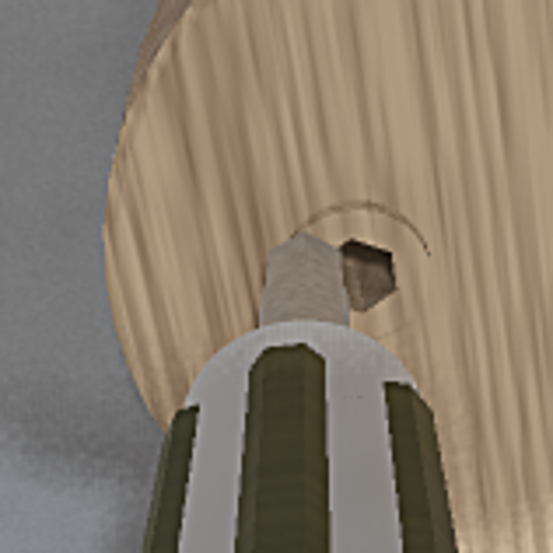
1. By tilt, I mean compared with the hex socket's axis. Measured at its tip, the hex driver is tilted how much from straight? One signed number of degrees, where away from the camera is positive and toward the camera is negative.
+9°

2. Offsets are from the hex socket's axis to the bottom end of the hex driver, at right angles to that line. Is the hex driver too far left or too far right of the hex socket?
left

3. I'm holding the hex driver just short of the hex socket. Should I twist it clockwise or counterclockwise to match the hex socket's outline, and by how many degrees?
Counterclockwise, 9 degrees.

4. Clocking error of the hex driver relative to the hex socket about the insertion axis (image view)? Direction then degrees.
CW 9 deg

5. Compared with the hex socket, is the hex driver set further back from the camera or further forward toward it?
Further forward

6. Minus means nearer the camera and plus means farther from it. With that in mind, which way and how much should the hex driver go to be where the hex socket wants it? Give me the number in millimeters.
+3.2 mm
